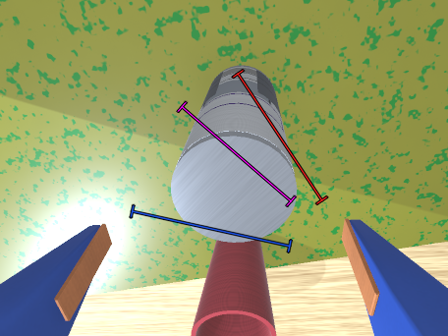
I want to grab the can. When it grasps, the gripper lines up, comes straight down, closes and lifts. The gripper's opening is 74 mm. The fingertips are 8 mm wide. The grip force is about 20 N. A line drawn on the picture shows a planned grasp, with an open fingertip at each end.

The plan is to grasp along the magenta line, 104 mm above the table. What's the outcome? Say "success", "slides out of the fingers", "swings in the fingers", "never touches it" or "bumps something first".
success
